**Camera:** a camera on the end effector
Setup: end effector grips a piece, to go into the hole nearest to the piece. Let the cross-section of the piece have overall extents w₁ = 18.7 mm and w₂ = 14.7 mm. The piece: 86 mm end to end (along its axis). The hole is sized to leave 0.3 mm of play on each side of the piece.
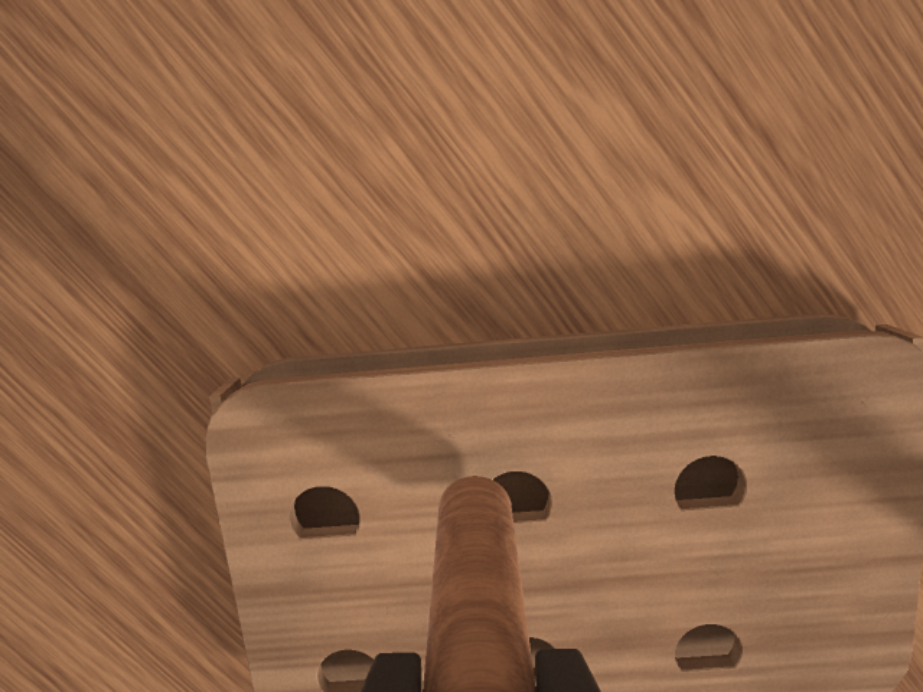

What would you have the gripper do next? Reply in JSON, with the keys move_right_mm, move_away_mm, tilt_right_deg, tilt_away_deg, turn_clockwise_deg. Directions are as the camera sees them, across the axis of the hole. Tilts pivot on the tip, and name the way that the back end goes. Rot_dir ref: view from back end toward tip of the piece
{"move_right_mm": 10.9, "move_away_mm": 5.1, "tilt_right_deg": 0, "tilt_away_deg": 0, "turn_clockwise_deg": -3}

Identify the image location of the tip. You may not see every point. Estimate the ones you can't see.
[475, 507]

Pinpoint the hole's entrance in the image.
[515, 503]

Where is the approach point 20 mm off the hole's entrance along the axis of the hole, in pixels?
[521, 544]

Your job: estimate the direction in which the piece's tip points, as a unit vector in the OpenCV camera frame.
[0.01, -0.25, 0.97]

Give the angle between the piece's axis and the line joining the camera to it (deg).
29

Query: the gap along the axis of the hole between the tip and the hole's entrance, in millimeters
10

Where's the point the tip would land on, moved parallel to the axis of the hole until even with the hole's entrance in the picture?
[474, 490]
